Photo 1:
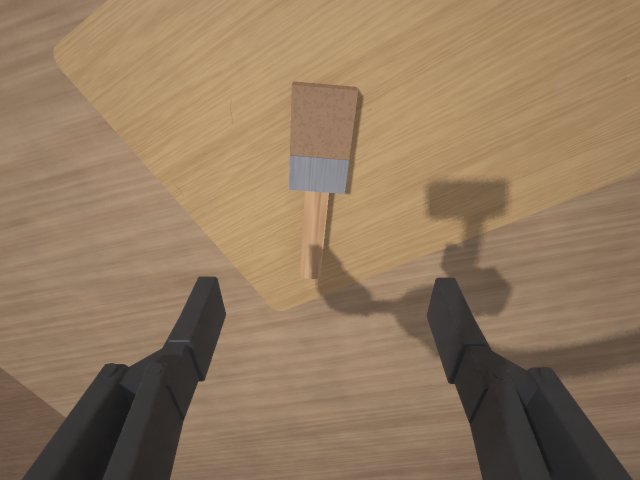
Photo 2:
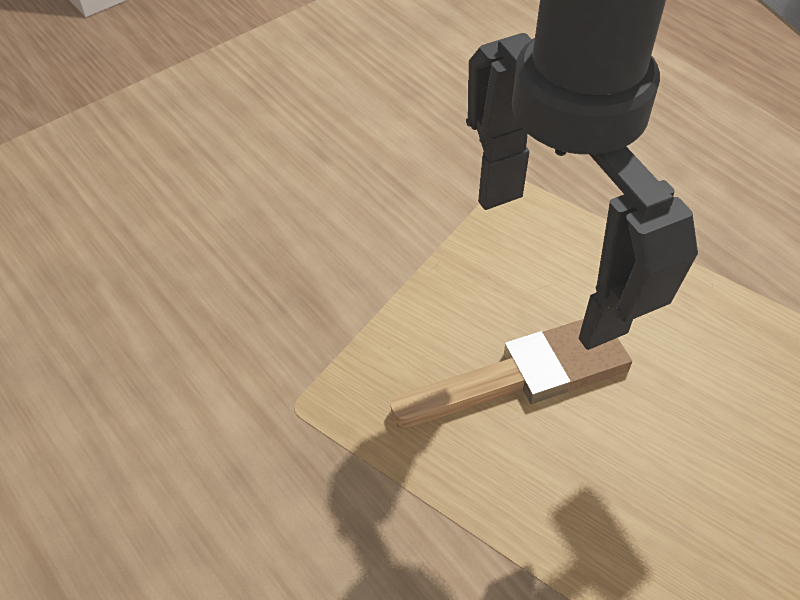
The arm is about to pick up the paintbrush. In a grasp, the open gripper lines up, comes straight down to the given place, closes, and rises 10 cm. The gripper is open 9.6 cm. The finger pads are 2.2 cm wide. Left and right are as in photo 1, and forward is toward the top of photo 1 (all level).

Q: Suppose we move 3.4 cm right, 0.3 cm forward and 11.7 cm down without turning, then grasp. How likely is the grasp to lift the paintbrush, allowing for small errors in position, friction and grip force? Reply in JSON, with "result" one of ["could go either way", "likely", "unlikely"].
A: {"result": "unlikely"}
